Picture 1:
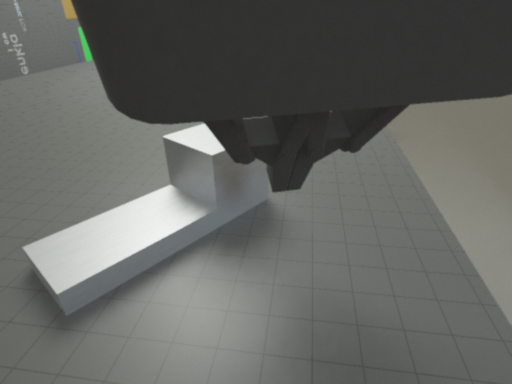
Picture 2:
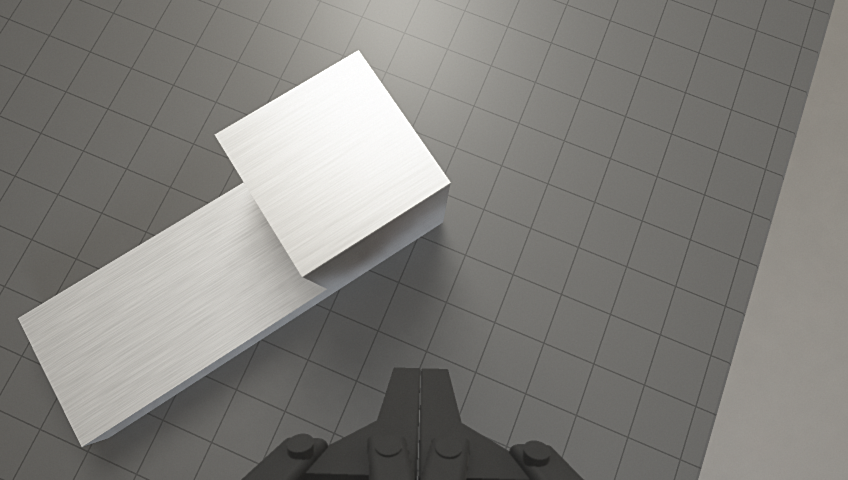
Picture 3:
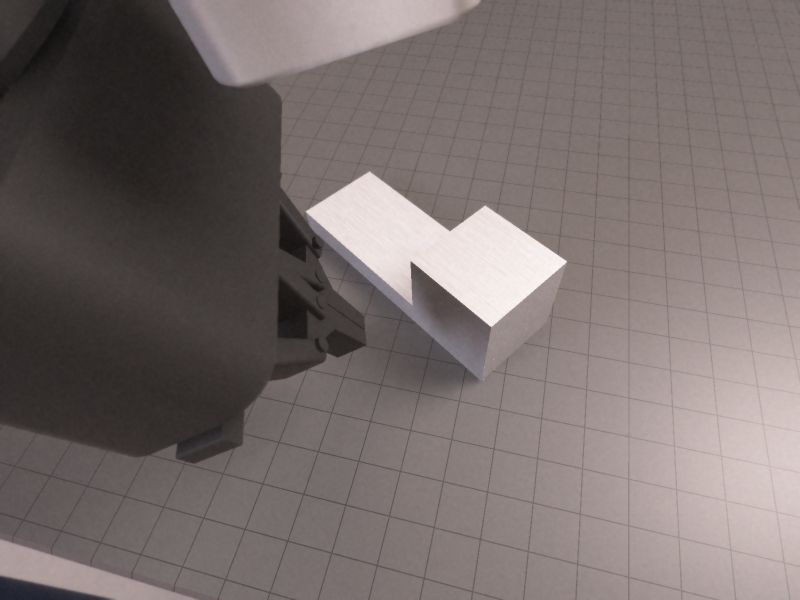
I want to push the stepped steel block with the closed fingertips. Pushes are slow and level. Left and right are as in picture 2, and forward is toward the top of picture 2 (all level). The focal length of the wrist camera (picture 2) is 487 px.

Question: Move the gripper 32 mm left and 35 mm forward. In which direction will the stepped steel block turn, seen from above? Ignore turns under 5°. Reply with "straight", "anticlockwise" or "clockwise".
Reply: straight
